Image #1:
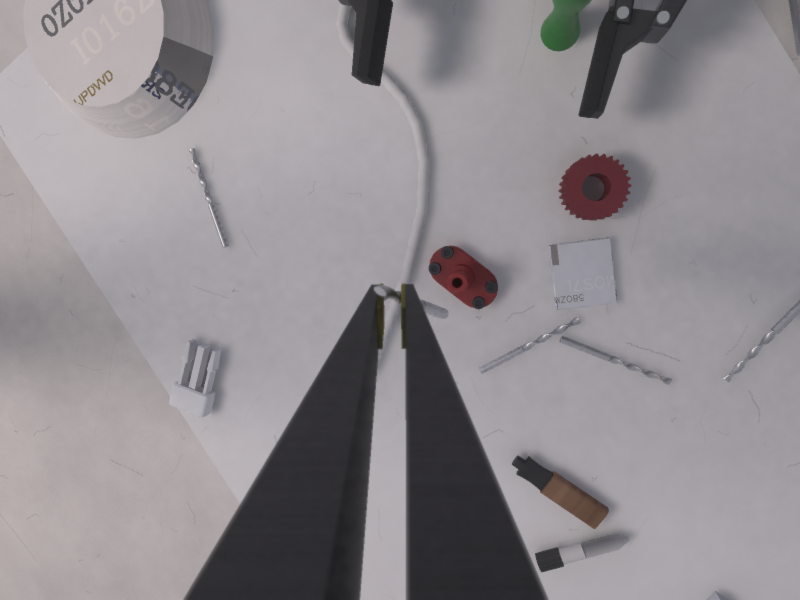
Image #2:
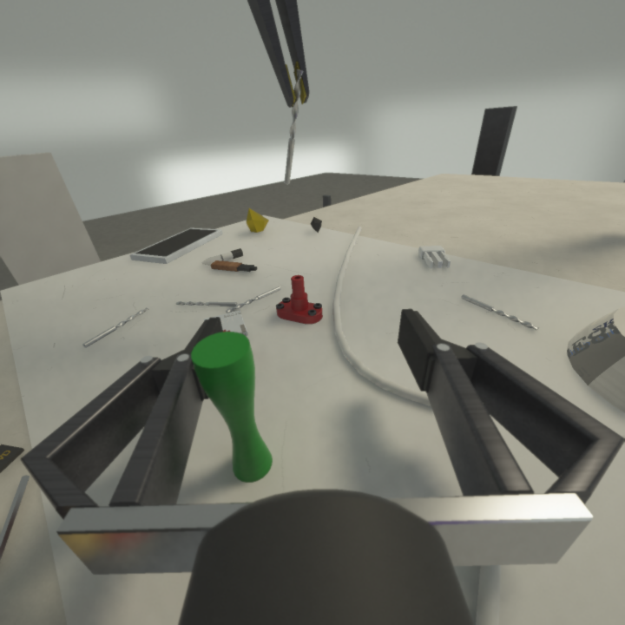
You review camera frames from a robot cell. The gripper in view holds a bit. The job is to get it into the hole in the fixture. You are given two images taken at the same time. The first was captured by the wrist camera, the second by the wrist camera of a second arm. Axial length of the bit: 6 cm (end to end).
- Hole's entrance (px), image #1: (457, 282)
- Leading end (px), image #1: (443, 313)
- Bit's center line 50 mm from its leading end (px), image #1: (393, 296)
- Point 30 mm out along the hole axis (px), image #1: (451, 290)
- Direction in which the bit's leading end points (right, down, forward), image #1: [0.35, 0.12, 0.93]
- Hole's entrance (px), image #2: (297, 277)
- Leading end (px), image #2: (286, 183)
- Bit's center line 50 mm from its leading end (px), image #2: (297, 92)
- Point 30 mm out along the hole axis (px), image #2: (293, 239)
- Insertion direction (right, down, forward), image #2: [0.07, 0.84, 0.53]
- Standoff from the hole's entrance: 67.7 mm
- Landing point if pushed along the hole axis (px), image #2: (295, 275)
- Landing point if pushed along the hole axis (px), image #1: (458, 290)
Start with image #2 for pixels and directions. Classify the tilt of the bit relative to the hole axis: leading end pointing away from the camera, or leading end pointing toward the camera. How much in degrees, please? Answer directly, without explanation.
Away, 14°
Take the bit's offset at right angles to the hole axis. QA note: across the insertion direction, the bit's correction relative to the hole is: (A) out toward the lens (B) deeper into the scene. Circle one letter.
A
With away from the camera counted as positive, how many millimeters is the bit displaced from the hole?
3.6 mm
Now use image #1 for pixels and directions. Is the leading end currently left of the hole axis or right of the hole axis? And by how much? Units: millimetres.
Right, 0.8 mm
